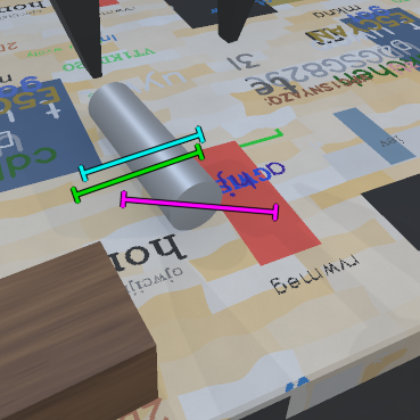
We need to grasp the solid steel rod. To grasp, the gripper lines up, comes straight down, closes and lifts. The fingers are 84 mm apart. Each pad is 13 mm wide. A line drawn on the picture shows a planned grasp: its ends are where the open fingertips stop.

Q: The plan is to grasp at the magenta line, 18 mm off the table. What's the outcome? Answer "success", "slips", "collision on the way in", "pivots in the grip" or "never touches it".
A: slips
